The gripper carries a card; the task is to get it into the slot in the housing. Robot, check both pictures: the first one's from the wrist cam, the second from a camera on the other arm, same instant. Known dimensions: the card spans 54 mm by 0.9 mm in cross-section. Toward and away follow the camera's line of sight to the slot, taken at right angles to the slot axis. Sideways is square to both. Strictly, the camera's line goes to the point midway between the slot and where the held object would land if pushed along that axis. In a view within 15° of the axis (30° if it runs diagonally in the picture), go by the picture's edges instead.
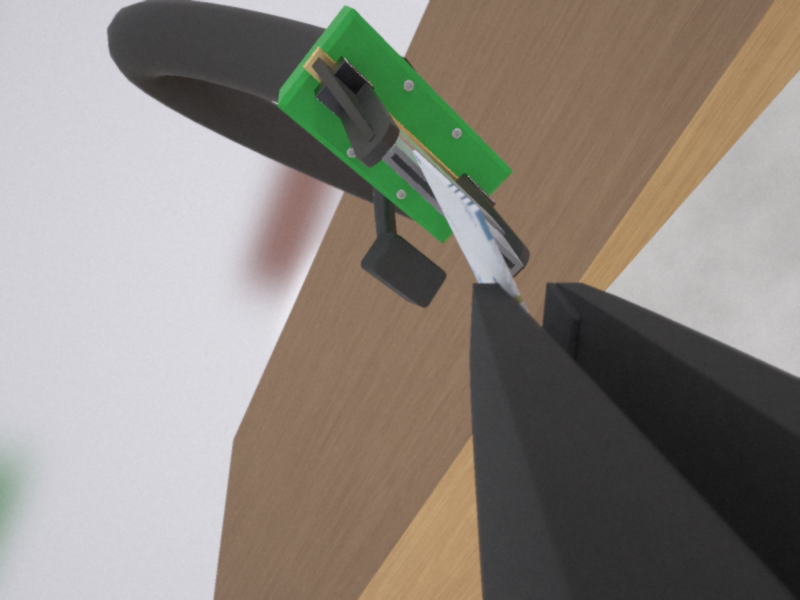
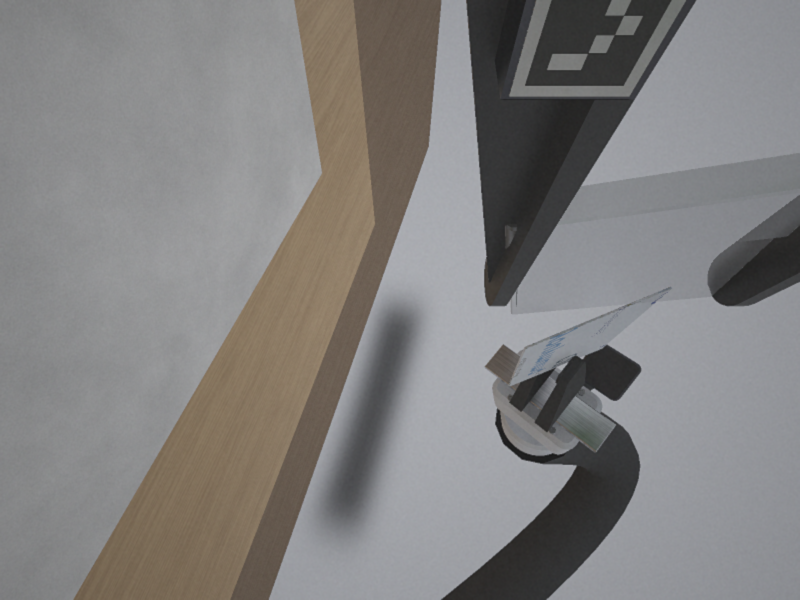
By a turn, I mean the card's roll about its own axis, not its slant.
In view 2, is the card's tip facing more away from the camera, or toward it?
toward
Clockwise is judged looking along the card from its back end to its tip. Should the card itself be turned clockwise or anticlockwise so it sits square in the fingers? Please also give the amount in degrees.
clockwise, 27°
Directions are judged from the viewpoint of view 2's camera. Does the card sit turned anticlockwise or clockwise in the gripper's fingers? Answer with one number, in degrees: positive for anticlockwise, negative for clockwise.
-27
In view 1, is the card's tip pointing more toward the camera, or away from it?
away
